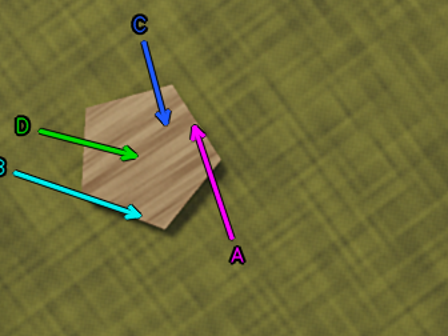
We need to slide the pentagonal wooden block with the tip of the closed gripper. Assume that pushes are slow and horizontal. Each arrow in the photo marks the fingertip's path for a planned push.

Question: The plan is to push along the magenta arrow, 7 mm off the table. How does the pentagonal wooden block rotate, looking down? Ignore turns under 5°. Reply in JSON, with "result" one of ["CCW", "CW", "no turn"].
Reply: {"result": "CCW"}

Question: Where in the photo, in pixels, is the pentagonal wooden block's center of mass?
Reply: [145, 155]

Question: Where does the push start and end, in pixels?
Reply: From [231, 237] to [194, 127]
